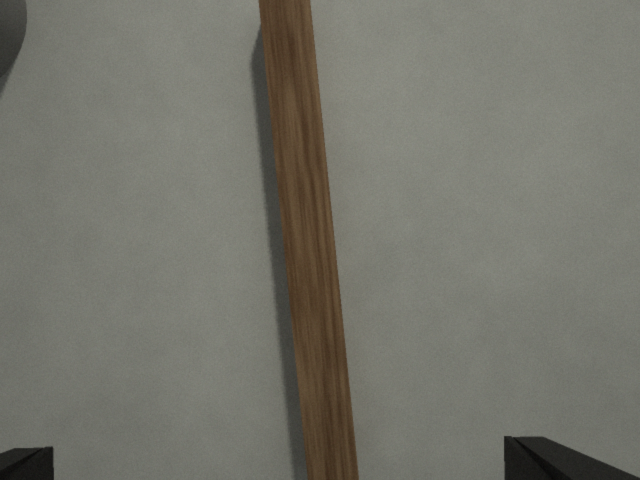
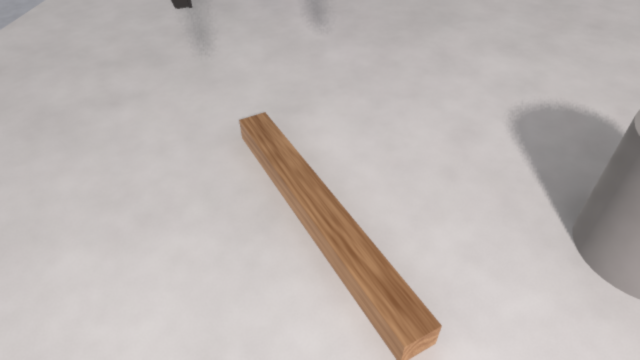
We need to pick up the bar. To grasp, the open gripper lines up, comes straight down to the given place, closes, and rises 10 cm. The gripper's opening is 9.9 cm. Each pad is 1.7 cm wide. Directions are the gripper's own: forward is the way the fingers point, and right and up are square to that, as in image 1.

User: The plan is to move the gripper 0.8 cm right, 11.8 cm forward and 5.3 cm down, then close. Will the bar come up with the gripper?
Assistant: Yes
